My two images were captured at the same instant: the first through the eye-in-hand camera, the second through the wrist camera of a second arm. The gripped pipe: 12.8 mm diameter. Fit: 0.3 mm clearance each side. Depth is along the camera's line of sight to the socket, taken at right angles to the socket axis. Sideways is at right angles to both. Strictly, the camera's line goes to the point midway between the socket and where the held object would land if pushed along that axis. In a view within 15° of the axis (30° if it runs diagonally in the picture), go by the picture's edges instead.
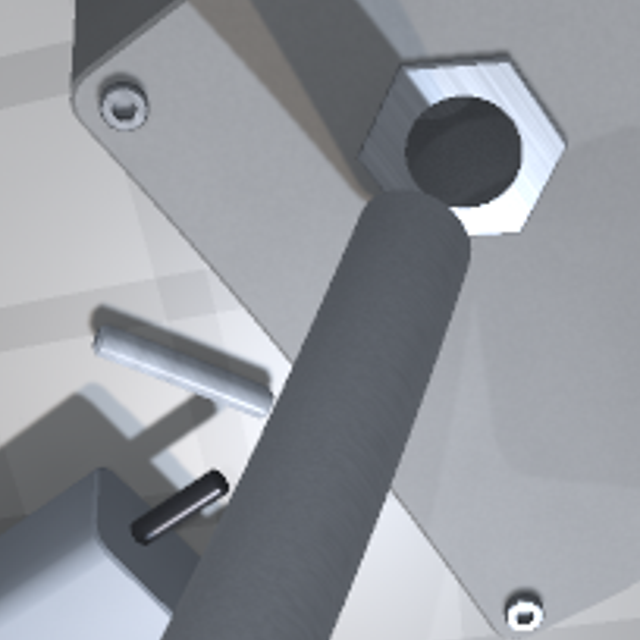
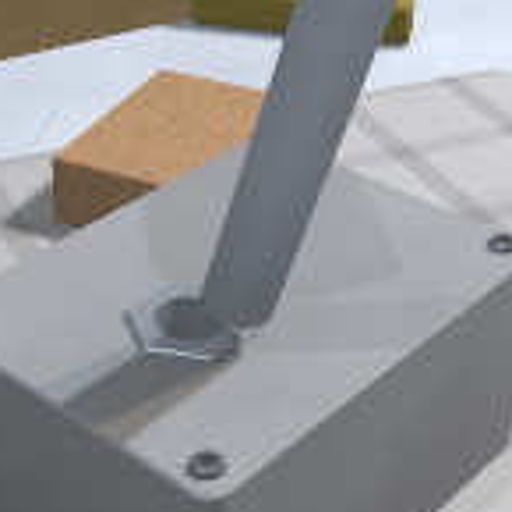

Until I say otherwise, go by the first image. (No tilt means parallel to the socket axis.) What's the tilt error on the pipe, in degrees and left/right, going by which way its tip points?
21° right
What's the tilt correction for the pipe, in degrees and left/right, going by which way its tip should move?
21° left
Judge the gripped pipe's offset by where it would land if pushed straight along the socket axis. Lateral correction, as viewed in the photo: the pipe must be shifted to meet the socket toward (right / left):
Right
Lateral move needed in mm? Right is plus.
9 mm
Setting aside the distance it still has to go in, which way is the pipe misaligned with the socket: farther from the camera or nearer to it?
Farther
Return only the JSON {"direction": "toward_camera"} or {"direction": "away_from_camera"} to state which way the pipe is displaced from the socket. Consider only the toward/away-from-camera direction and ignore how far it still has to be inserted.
{"direction": "away_from_camera"}
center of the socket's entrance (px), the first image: x=464, y=152
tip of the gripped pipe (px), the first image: x=413, y=241
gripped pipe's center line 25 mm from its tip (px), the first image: x=357, y=383
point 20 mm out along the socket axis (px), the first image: x=499, y=240
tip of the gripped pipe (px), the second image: x=238, y=298
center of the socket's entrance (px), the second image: x=190, y=318
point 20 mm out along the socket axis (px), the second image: x=191, y=219
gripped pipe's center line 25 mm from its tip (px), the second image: x=273, y=202
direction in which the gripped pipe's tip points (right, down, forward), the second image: [-0.16, 0.71, 0.69]
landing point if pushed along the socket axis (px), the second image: x=237, y=336
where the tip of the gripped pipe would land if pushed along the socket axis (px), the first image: x=403, y=208
